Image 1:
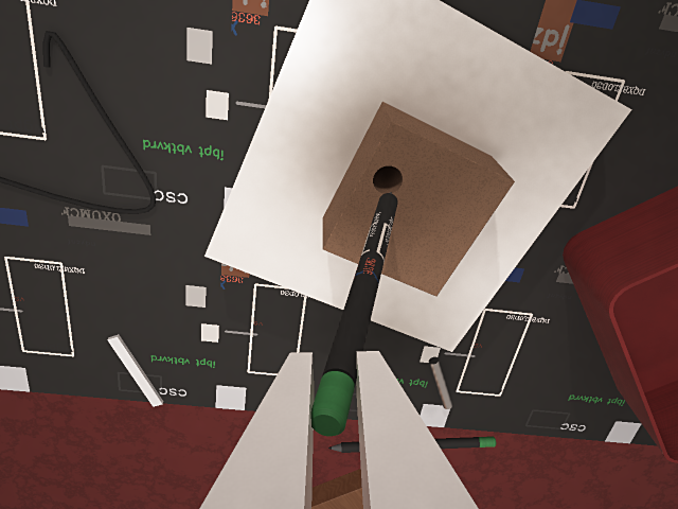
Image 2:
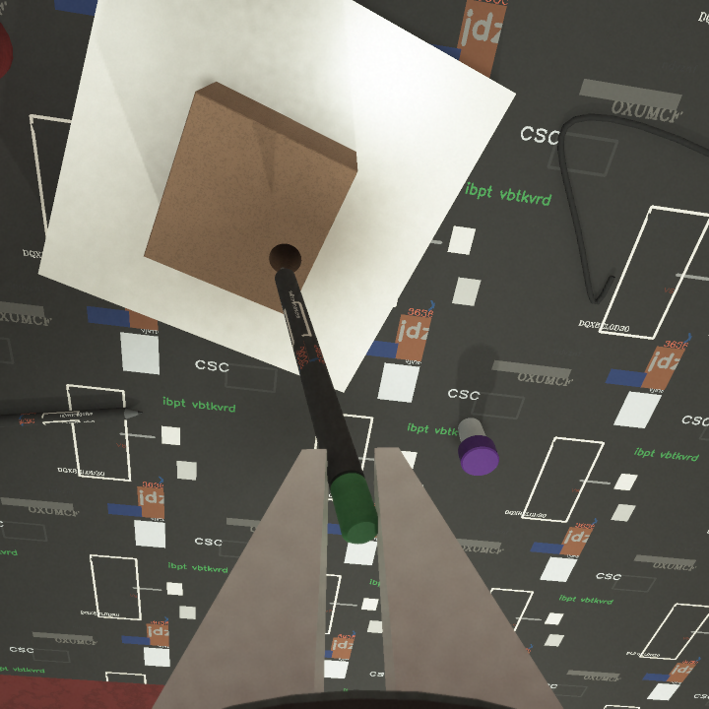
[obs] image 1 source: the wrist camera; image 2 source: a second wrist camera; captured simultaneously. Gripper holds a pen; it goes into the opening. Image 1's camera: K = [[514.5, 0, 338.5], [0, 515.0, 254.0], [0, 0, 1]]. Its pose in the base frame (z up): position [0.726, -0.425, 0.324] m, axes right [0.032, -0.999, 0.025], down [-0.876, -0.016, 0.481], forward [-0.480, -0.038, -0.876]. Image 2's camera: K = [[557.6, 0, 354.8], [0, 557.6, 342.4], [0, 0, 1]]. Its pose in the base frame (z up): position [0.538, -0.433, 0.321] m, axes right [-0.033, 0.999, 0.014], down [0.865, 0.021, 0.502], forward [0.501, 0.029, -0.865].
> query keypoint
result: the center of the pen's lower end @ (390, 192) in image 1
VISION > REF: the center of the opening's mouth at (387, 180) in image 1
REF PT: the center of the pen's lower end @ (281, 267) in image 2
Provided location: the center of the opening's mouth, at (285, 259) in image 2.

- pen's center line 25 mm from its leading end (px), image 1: (385, 213)
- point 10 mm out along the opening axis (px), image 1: (390, 187)
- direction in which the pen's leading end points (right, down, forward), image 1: [0.19, -0.46, 0.87]
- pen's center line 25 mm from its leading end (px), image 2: (289, 291)
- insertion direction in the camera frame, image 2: [-0.01, -0.50, 0.86]
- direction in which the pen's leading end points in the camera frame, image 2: [-0.23, -0.50, 0.84]
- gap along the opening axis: 0.014 m
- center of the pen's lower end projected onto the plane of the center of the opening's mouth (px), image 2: (284, 256)
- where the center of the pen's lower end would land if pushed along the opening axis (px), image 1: (387, 182)
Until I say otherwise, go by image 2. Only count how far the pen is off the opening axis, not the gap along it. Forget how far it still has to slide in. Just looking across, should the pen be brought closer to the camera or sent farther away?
farther away
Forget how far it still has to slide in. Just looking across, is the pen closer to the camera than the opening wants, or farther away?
closer
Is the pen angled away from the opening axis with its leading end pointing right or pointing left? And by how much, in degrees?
12° left
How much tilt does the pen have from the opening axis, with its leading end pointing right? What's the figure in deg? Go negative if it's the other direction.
-12
